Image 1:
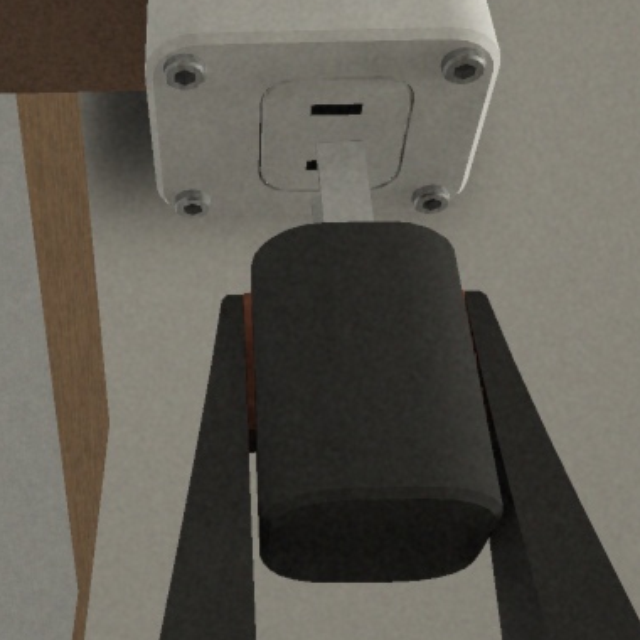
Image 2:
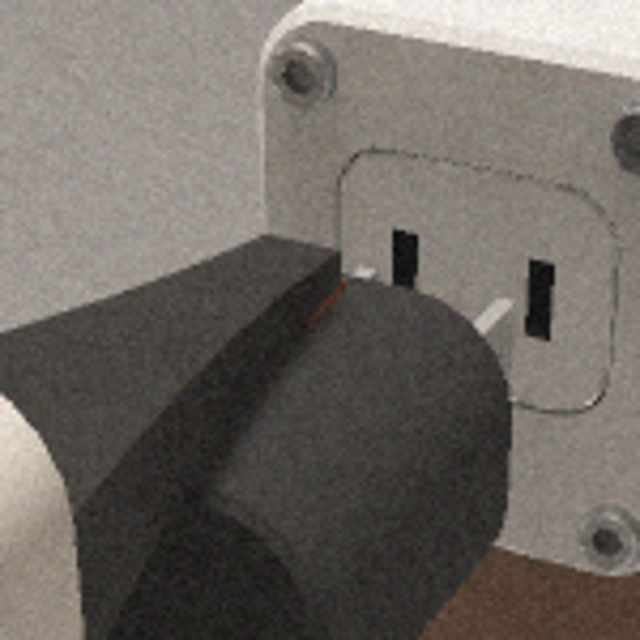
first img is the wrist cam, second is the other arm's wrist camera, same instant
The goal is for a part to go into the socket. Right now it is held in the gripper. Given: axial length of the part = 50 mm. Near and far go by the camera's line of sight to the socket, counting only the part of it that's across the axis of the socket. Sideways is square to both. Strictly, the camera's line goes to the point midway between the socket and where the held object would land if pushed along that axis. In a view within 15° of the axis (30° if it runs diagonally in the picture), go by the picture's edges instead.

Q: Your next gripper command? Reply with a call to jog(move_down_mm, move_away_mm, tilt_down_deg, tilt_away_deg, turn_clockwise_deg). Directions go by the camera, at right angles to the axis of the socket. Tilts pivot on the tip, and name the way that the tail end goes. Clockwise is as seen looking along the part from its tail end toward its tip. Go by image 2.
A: jog(0.1, -0.3, 0, 0, 0)
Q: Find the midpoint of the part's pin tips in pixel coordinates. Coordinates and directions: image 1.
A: (335, 170)
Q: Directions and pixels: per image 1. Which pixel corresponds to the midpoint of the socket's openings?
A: (333, 138)
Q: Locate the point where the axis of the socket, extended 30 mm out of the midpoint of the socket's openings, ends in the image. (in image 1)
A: (353, 325)
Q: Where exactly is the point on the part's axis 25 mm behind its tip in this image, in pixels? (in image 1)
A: (353, 332)
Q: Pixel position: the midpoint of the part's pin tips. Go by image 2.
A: (437, 316)
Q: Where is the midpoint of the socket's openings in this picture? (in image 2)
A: (471, 284)
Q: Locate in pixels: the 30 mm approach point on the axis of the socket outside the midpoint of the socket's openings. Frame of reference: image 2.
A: (307, 447)
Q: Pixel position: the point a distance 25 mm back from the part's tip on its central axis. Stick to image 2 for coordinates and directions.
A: (299, 455)
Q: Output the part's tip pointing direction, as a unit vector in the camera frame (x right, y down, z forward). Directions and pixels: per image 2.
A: [0.48, -0.59, 0.65]
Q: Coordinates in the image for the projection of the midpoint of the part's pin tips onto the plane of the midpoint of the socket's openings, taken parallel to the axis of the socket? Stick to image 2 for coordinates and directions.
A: (468, 286)
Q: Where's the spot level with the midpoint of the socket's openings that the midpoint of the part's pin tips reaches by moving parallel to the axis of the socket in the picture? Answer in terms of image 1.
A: (332, 137)
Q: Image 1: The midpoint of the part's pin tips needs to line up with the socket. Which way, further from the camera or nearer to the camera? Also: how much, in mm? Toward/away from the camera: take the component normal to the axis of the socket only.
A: 0.3 mm further
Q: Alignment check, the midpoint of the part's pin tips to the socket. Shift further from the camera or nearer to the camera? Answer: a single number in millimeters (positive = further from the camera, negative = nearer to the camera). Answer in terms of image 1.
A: 0.3
